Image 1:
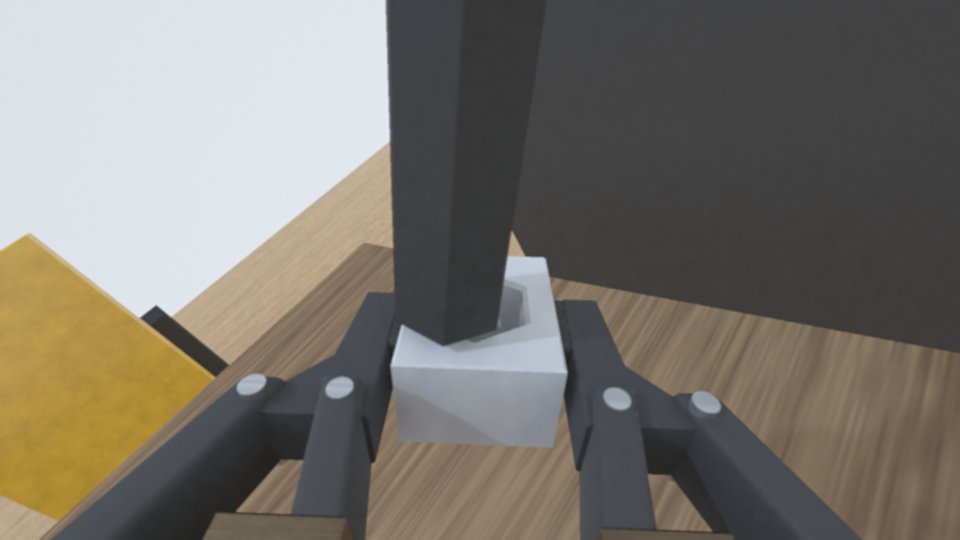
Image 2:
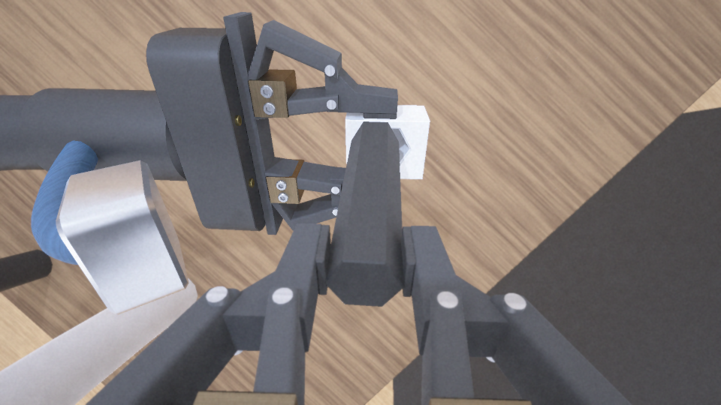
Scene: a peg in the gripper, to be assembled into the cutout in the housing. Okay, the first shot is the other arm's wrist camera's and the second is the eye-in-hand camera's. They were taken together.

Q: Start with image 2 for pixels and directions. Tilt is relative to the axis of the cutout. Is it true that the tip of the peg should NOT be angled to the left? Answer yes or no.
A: no

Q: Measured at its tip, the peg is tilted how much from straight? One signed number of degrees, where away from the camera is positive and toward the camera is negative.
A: -3°

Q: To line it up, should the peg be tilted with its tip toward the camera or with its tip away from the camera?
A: Tilt it 3° with its tip away from the camera.

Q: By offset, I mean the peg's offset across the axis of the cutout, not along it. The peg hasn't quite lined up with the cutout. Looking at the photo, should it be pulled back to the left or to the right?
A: It should be pulled back to the right.

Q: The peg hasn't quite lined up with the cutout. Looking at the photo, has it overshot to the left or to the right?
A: It has overshot to the left.

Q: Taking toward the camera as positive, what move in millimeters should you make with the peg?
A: -6.1 mm
